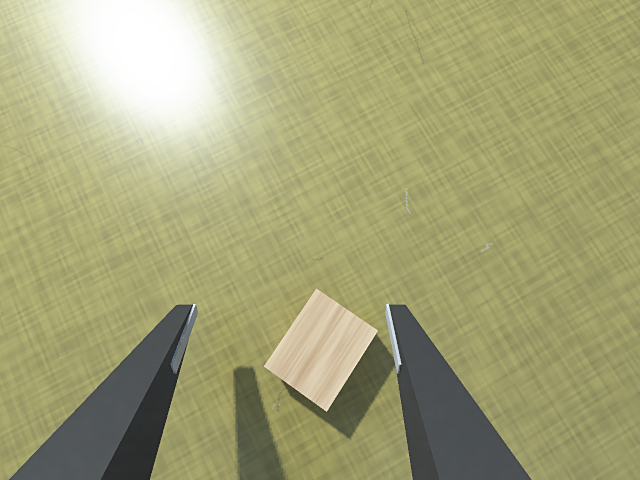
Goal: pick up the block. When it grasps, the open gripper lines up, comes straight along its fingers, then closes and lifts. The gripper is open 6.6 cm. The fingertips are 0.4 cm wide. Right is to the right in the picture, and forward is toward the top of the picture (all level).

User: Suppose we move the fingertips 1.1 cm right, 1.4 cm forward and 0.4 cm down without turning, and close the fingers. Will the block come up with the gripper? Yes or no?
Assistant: No
